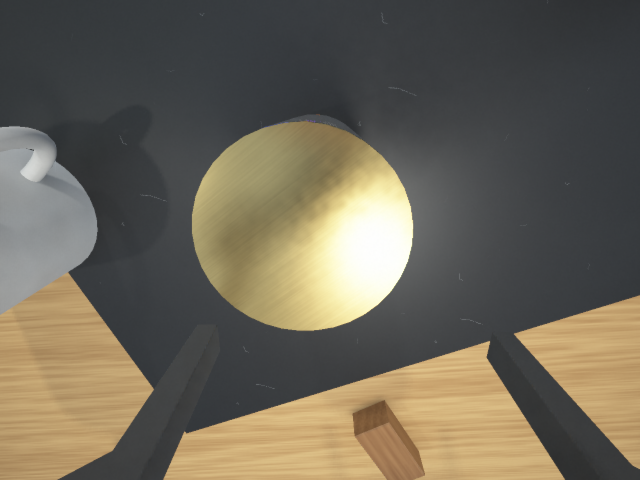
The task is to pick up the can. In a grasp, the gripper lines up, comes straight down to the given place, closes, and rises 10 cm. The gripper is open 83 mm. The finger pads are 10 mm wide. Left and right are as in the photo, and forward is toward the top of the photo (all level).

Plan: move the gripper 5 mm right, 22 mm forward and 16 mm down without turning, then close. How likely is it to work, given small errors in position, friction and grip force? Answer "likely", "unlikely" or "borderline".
unlikely

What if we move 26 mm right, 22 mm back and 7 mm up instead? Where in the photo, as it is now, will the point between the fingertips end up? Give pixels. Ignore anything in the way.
[435, 413]

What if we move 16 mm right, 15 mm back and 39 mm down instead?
[383, 312]

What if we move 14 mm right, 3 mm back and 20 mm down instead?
[388, 313]

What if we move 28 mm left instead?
[262, 340]

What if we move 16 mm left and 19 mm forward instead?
[299, 284]

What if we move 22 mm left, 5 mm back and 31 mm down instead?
[291, 300]
